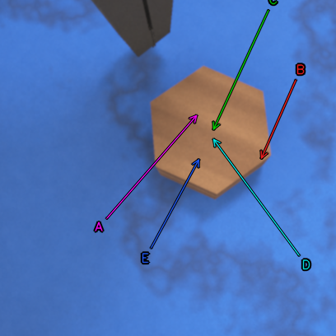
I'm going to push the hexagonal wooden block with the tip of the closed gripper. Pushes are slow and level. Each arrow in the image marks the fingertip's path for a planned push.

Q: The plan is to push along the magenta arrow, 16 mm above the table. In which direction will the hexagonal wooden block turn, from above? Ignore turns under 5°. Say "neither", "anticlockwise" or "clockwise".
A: clockwise
